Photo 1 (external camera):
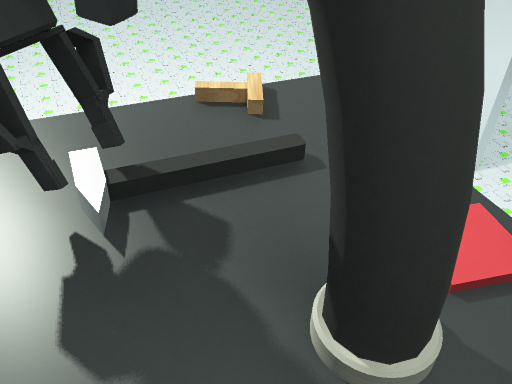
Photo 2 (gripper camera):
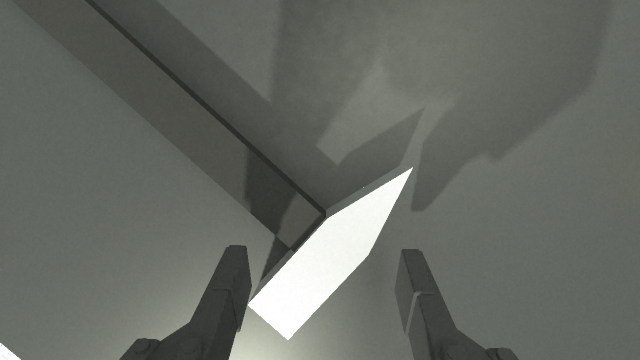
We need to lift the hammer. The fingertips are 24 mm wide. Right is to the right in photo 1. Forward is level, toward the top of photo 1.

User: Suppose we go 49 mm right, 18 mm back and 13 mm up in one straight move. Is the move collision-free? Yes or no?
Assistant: Yes
